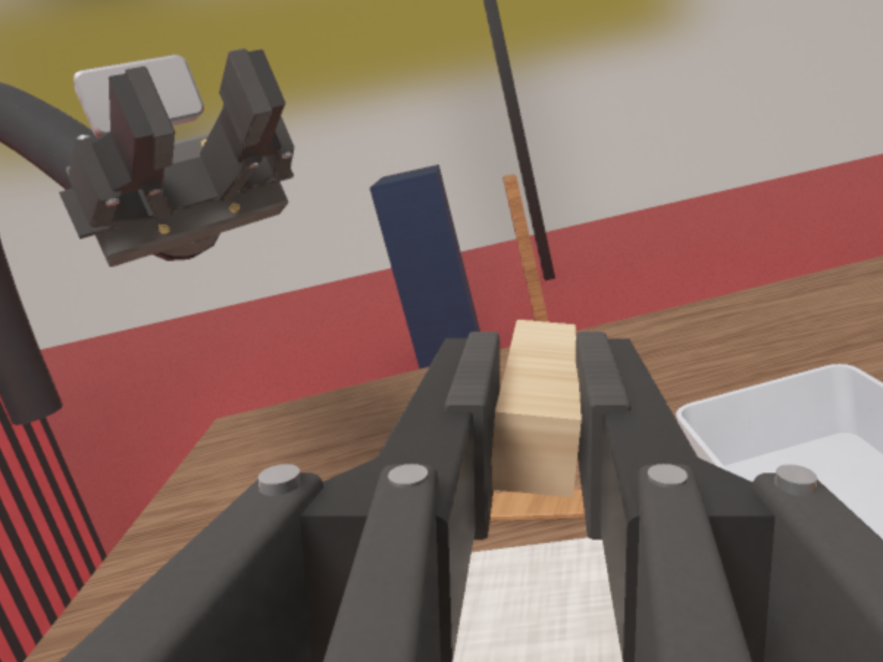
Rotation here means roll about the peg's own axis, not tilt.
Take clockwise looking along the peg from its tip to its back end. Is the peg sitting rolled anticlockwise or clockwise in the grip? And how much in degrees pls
4.8 deg anticlockwise
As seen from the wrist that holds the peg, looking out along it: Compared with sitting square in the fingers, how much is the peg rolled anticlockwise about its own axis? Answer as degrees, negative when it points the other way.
-4.8
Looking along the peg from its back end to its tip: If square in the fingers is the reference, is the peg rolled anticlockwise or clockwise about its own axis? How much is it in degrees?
4.8 deg clockwise
